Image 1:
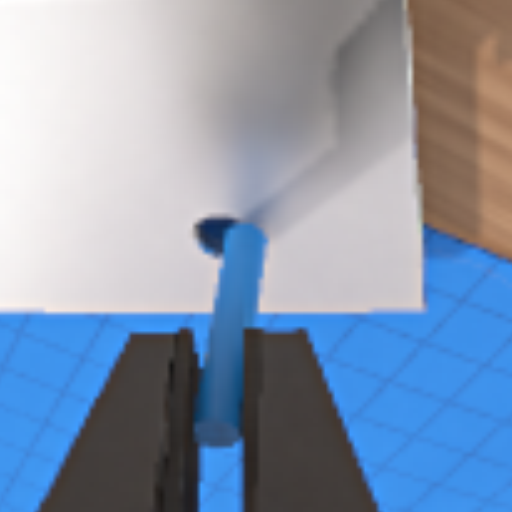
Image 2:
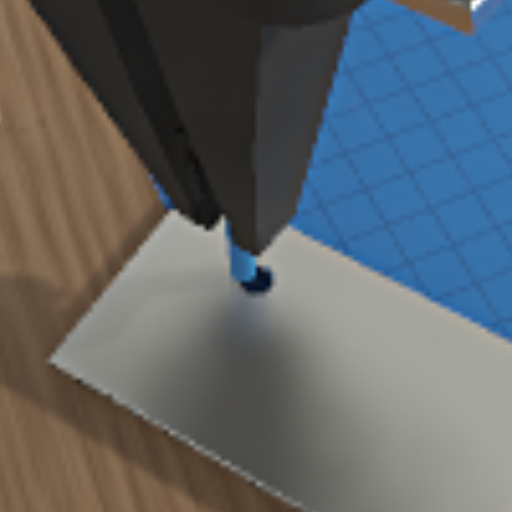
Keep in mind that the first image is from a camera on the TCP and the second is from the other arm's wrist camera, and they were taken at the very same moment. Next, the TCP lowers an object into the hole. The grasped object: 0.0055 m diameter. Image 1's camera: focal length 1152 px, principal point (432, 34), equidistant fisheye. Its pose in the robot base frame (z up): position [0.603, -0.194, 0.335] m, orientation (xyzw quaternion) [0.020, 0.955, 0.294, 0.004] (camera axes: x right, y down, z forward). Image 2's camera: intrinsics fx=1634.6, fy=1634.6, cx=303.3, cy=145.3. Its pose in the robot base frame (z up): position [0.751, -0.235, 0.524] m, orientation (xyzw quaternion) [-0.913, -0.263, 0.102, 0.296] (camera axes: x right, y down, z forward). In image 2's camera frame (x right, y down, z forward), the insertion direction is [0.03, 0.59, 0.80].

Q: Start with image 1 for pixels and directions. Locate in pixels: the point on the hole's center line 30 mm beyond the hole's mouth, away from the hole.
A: (188, 420)
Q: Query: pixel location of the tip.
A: (246, 238)
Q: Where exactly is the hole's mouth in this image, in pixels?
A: (221, 237)
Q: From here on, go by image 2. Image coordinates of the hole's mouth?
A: (256, 279)
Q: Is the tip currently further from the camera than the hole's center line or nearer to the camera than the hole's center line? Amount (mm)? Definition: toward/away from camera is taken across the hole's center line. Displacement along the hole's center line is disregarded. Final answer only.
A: 2.3 mm further
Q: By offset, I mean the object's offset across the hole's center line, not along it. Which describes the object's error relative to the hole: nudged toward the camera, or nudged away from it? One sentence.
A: It's nudged away from the camera.
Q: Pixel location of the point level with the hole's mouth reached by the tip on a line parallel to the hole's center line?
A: (243, 271)
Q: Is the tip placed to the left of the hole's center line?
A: Yes
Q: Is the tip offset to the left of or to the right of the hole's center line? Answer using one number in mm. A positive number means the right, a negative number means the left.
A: -2.5
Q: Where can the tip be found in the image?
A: (243, 271)
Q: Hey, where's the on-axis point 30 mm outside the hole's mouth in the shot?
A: (248, 199)
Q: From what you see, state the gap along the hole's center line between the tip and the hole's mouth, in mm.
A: 0.1
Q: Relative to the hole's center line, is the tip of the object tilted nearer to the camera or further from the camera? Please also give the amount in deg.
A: 0°
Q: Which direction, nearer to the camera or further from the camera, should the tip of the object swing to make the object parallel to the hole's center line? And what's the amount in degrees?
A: 0°
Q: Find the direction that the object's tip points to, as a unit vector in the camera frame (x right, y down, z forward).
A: [0.03, 0.59, 0.80]
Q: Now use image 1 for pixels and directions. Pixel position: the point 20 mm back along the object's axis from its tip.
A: (228, 356)
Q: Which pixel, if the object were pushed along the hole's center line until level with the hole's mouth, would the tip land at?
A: (247, 238)
